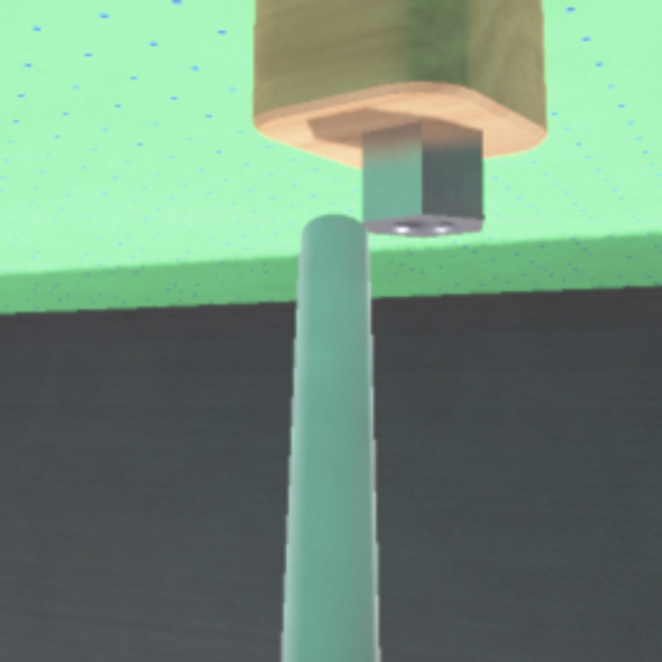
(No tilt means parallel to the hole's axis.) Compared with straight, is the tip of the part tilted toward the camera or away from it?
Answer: The tip is tilted 34° away from the camera.
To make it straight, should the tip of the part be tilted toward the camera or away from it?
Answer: The tip should be tilted 34° toward the camera.
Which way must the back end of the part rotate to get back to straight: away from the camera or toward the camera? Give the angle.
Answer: Away from the camera, 34°
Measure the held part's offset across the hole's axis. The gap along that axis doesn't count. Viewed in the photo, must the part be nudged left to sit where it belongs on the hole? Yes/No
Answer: No
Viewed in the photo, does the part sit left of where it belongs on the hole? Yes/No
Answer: Yes
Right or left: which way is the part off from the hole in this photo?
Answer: It's off to the left.
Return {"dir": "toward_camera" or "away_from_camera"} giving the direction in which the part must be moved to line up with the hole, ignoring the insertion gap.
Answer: {"dir": "away_from_camera"}
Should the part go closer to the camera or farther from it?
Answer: Farther
